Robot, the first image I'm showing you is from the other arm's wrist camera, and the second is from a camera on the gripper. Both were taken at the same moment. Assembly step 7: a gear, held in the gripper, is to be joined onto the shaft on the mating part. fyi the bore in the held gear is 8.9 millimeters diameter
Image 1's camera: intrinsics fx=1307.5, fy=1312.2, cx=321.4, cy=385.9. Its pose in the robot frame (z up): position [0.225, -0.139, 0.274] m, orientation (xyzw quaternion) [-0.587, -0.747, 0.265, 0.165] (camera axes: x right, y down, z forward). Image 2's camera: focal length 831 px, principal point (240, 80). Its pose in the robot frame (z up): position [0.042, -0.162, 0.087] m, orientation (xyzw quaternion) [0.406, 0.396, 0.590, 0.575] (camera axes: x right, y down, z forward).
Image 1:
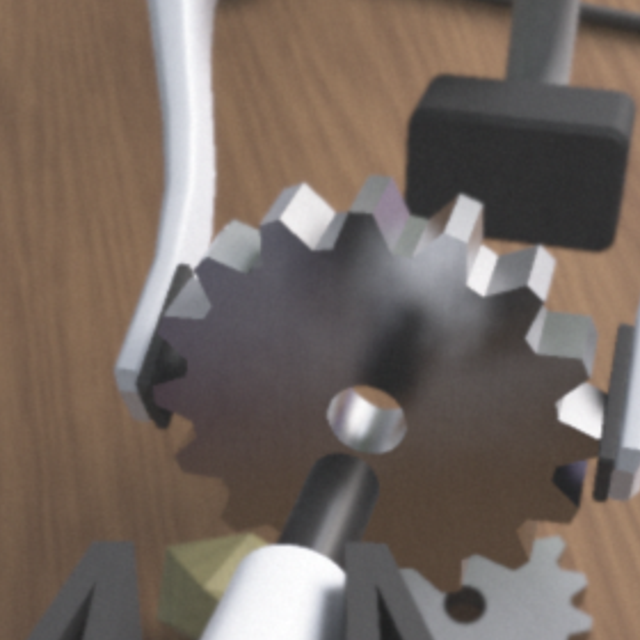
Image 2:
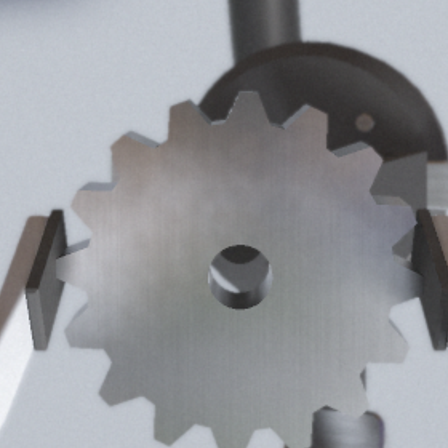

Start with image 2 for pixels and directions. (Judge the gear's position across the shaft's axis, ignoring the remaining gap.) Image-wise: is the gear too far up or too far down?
Too far down
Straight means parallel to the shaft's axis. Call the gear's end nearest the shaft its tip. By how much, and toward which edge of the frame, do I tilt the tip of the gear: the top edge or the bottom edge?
2° toward the bottom edge
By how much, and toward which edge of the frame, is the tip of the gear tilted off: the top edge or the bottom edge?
2° toward the top edge
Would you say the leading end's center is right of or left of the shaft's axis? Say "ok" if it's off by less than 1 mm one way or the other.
ok
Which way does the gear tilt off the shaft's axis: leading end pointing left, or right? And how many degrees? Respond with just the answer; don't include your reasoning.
0°
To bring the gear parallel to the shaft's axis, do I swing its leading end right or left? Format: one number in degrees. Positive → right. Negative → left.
0
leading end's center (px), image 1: (366, 420)
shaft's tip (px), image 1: (344, 483)
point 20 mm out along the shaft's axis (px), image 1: (386, 384)
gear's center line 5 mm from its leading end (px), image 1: (377, 395)
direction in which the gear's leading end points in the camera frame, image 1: [-0.26, 0.54, -0.80]
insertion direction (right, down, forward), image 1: [-0.26, 0.52, -0.82]
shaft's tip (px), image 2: (240, 240)
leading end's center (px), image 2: (240, 262)
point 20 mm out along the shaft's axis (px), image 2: (240, 266)
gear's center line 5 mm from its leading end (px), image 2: (240, 270)
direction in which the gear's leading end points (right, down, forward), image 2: [0.00, -0.01, 1.00]
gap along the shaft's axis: 9.9 mm
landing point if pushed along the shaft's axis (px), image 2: (240, 249)
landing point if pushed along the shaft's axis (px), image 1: (344, 471)
